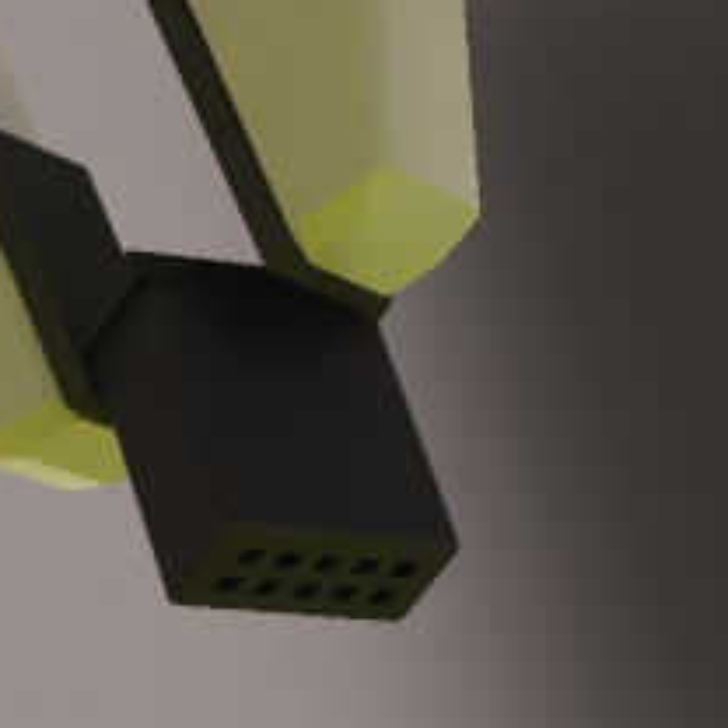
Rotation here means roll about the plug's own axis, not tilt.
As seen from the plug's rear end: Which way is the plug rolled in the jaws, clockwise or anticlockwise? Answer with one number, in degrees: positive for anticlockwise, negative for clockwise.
-24.8
